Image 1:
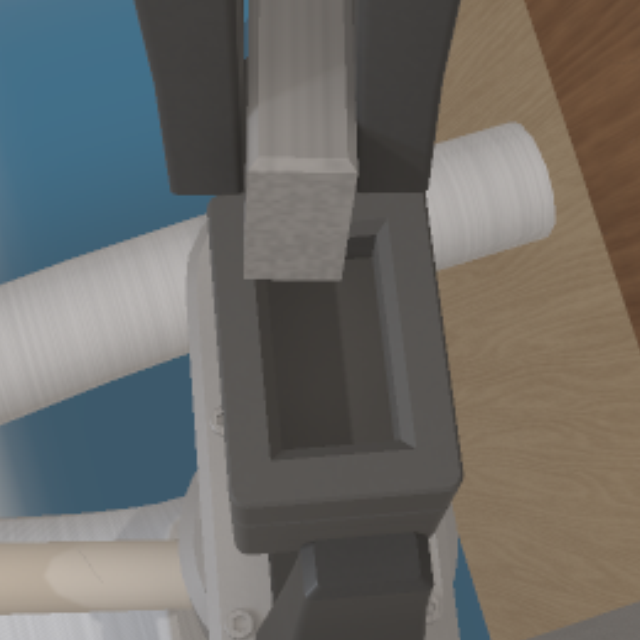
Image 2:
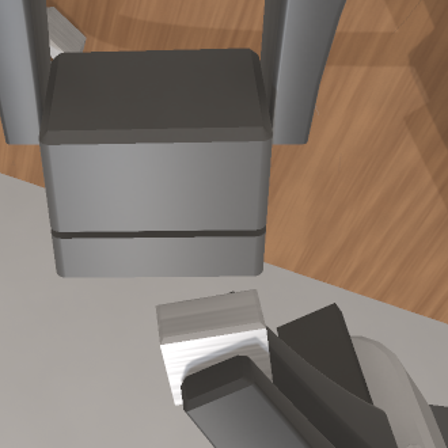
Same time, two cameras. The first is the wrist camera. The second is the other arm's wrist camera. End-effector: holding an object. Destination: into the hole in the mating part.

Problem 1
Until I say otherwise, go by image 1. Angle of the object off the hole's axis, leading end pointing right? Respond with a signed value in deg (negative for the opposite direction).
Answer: -1

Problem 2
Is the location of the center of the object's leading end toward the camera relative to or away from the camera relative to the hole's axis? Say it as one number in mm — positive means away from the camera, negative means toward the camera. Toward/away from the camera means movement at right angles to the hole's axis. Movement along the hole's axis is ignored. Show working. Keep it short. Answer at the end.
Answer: Image 1: leading end at (291, 193), hole at (330, 335)
Image 2: leading end at (208, 313), hole at (158, 227)
Let g be the gap along the axis, d the offset away from image 1's camera, and s the offset to the right in image 1
s ≈ -5.1 mm
In image 1 it looks 12.9 mm out along the axis: 0.3 g + 0.95 d + 0.05 s = 12.9
In image 2 it looks 16.0 mm out along the axis: 0.71 g - 0.11 d - 0.69 s = 16.0
Solving: g = 18.8 mm, d = 7.9 mm
Answer: 7.9

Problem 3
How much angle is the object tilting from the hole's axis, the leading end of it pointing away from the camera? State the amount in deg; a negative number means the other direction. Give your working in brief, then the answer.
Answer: If it were straight, the object would be seen about 22° from end-on
It's seen about 30° from end-on
Its back end leans 30 - 22 = 8° away from the camera, so its leading end points toward the camera
Answer: -8

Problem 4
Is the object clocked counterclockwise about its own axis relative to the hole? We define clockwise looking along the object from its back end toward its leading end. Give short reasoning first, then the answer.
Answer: Across its leading end, its midline runs from (253, 193) to (329, 194)
Matched to the hole, that would run from (253, 196) to (329, 191)
So it's rolled about 5° clockwise
Answer: no

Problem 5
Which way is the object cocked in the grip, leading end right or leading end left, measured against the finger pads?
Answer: left
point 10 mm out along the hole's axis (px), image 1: (334, 306)
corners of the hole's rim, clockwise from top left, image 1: (263, 239), (377, 230), (402, 437), (282, 447)
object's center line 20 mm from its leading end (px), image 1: (301, 76)
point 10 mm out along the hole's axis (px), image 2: (159, 266)
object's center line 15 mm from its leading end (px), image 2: (217, 361)
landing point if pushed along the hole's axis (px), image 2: (210, 241)
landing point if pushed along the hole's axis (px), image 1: (288, 259)

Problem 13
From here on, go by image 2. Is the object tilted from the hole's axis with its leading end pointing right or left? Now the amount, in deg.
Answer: left, 7°

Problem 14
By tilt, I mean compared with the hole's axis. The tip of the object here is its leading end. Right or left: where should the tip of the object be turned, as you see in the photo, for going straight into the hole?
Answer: right
